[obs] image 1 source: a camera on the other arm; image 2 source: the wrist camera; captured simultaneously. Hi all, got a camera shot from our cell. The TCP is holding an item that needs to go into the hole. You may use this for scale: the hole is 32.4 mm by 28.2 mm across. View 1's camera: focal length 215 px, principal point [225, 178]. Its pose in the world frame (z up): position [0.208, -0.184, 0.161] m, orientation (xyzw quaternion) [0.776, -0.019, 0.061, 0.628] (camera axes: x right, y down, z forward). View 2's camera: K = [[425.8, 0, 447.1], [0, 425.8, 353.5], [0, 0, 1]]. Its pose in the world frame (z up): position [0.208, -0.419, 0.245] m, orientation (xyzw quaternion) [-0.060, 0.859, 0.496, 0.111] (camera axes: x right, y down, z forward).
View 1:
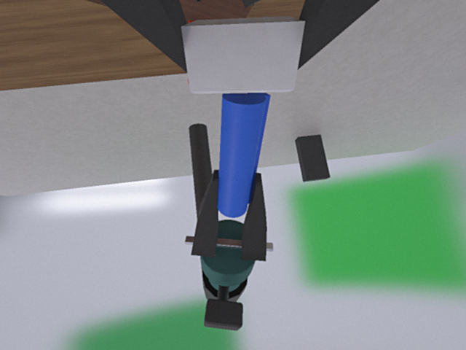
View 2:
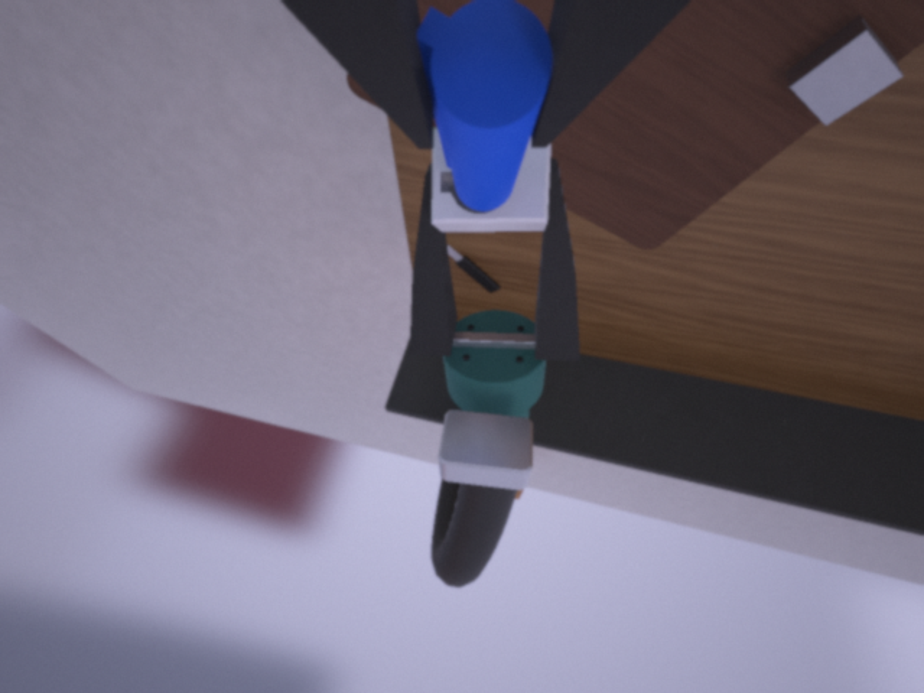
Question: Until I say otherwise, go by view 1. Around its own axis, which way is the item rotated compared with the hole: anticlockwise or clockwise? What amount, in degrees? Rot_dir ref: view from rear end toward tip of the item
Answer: 31° clockwise

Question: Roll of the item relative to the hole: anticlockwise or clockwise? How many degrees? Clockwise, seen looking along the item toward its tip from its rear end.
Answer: 31° clockwise

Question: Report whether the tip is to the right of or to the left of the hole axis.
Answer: Left

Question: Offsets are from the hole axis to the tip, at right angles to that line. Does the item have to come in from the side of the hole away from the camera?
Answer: No

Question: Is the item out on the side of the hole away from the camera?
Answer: No

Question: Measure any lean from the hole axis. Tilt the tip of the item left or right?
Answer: Left

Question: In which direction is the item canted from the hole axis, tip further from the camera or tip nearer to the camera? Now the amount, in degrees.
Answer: 0°
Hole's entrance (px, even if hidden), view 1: [248, 83]
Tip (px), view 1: [243, 96]
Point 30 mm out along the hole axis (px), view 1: [247, 131]
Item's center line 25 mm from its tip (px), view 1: [239, 134]
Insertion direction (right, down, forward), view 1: [-0.04, -0.77, -0.63]
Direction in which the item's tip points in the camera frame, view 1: [0.05, -0.77, -0.64]
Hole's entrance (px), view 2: [480, 181]
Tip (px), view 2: [484, 180]
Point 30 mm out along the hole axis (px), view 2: [473, 160]
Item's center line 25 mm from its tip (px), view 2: [485, 162]
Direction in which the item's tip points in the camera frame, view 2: [0.07, -0.14, 0.99]
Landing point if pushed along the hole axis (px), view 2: [485, 184]
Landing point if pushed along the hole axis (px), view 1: [244, 84]
